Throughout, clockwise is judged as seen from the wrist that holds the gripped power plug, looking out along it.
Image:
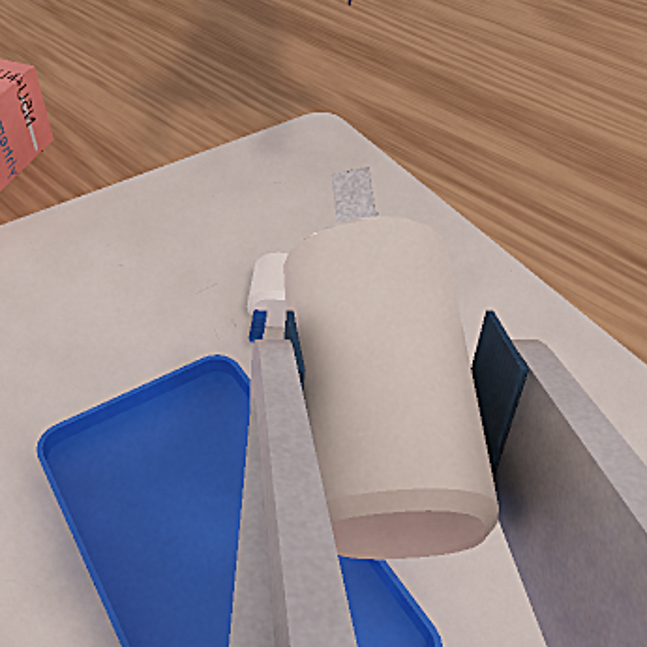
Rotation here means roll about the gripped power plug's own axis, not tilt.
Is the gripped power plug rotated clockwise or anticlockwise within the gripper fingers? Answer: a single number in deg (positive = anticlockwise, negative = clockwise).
+19
